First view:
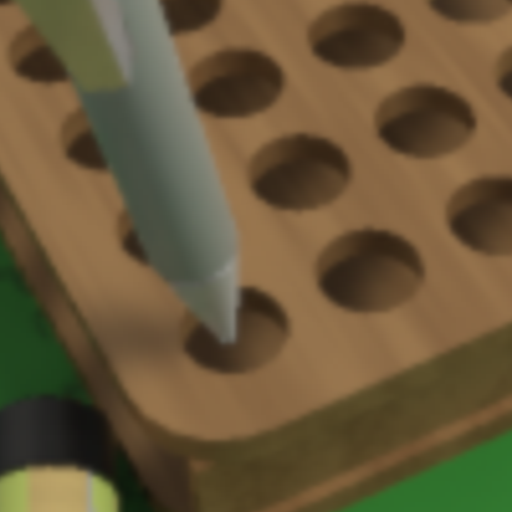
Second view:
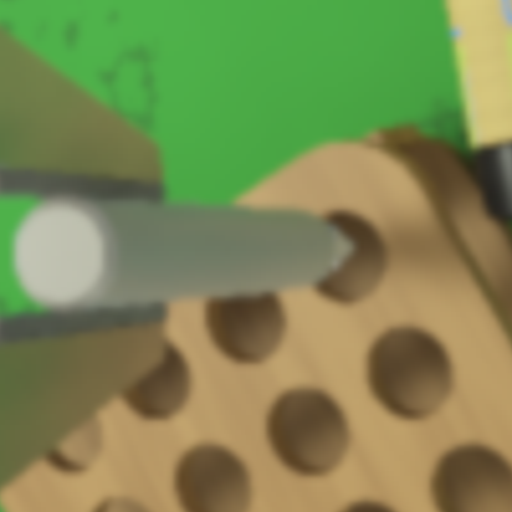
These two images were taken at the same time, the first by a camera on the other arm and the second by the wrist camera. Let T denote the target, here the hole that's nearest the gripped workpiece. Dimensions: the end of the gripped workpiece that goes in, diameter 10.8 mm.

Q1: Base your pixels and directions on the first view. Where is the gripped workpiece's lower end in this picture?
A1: (227, 336)
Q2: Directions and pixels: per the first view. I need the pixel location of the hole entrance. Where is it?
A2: (233, 328)
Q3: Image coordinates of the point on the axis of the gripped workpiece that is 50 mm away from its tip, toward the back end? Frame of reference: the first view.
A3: (138, 103)
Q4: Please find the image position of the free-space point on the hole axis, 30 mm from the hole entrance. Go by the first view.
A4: (217, 174)
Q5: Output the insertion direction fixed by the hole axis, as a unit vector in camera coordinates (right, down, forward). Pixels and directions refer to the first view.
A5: [0.08, 0.54, 0.84]
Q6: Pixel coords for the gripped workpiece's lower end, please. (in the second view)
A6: (345, 247)
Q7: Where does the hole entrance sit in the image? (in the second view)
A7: (343, 257)
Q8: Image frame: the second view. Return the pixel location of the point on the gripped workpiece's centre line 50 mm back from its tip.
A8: (219, 250)
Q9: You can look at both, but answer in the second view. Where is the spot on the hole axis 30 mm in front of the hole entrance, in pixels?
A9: (250, 286)
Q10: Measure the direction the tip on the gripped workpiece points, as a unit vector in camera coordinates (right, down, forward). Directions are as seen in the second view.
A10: [0.30, -0.01, 0.95]
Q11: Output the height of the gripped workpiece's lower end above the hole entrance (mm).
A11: 0.3 mm
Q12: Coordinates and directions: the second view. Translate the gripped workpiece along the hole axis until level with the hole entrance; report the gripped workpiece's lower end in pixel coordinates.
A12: (346, 247)
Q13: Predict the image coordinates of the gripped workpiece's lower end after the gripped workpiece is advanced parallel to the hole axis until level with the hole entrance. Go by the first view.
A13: (227, 337)
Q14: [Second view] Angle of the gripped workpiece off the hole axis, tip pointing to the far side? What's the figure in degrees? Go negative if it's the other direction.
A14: 8
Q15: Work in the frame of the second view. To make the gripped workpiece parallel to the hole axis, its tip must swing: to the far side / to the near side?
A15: near side
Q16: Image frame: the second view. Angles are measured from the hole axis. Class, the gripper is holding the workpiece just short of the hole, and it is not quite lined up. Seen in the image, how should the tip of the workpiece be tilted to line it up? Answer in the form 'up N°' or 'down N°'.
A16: up 5°
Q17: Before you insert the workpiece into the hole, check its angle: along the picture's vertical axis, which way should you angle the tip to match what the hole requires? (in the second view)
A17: Up
